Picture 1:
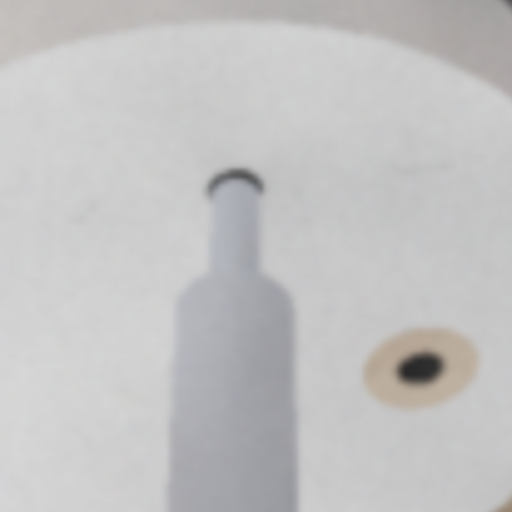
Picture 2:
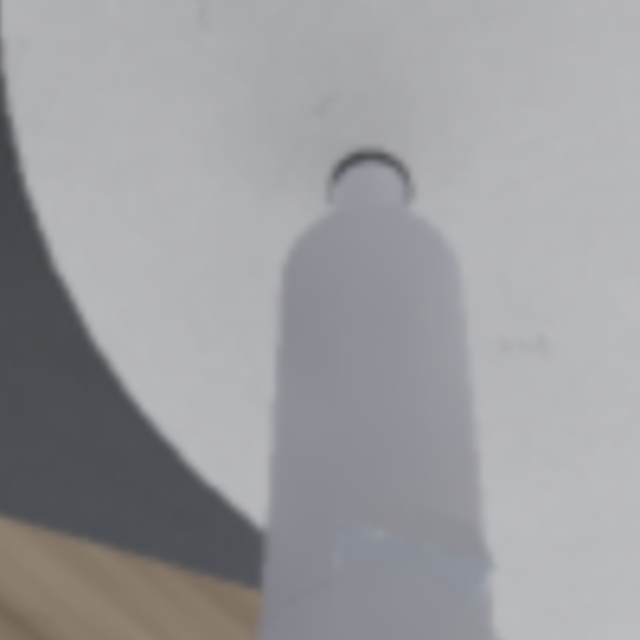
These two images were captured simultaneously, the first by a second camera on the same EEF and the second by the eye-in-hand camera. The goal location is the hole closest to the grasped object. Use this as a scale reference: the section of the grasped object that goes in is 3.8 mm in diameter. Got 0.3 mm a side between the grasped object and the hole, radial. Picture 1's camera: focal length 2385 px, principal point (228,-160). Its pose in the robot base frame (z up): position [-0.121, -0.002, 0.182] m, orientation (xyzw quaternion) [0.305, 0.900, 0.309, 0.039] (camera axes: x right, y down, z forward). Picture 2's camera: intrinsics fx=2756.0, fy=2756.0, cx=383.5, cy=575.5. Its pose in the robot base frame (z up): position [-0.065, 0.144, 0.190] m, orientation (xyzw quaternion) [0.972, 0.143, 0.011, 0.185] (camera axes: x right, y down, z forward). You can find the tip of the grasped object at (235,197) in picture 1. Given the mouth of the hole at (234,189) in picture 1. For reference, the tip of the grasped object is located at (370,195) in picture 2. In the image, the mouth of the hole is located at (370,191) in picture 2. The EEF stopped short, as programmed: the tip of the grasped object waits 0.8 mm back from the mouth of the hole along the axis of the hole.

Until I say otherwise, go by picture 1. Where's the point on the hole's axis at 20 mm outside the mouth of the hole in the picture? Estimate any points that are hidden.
(269,392)

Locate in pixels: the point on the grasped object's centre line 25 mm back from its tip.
(233,449)

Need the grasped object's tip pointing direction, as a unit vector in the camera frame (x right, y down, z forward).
[0.01, -0.54, 0.84]

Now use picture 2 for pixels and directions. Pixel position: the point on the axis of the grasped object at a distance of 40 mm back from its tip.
(376,573)

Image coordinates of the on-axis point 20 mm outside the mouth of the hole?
(353,296)

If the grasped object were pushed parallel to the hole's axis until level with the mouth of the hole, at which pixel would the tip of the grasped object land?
(370,191)

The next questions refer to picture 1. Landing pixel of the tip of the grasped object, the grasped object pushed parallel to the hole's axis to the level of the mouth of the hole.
(234,190)

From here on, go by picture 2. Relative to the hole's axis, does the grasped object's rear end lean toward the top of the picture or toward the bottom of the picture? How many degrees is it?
Down, 7°

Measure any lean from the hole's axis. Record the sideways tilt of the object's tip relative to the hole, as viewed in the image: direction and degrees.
Left, 2°
